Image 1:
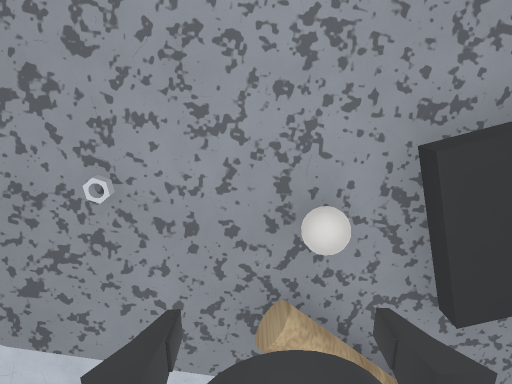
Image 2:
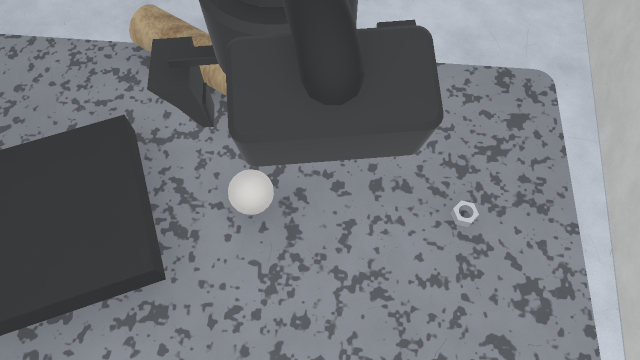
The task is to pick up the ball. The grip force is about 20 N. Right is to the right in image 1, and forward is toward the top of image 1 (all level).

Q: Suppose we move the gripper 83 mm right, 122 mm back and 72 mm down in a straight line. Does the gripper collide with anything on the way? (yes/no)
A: yes
